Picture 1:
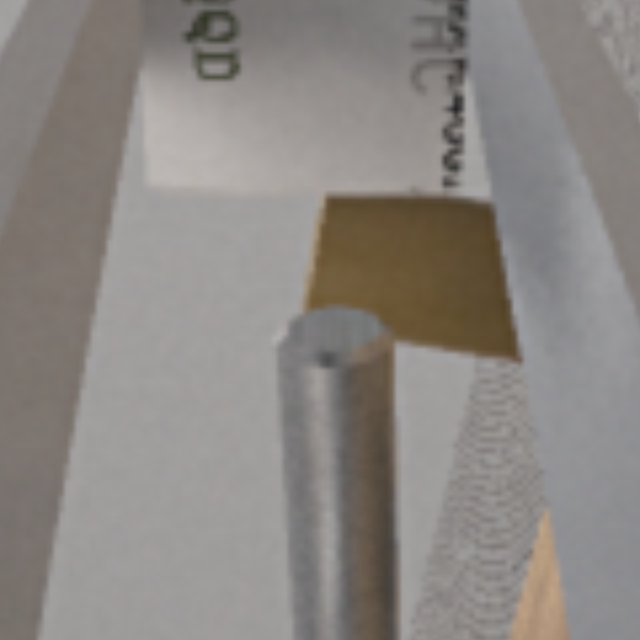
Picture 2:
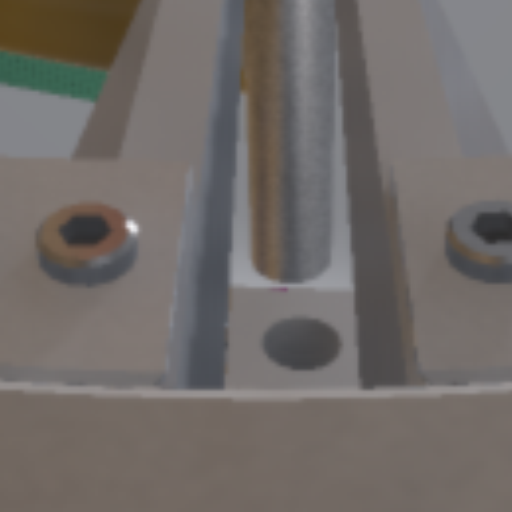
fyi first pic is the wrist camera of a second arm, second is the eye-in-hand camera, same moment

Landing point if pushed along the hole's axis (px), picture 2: (286, 350)
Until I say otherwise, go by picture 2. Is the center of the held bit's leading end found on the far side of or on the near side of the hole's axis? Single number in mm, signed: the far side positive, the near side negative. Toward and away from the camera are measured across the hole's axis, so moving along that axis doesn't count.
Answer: -2.1
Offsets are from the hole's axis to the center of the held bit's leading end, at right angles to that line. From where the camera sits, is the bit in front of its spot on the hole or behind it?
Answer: in front
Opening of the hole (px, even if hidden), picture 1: (309, 151)
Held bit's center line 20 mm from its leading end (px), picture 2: (290, 163)
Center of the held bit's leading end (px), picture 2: (291, 262)
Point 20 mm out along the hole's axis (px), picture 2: (307, 254)
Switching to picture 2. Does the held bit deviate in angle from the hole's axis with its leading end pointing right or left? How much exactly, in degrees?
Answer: 2° right
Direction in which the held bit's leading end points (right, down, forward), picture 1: [-0.04, -0.97, -0.22]
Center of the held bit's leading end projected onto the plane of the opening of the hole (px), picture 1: (335, 159)
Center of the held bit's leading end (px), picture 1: (334, 328)
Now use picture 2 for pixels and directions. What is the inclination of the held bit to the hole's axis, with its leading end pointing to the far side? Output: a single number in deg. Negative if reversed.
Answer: +2
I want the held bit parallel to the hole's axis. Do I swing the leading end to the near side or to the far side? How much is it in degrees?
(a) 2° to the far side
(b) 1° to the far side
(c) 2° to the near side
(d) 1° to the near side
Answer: c
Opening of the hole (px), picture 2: (302, 343)
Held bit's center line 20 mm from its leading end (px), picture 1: (340, 484)
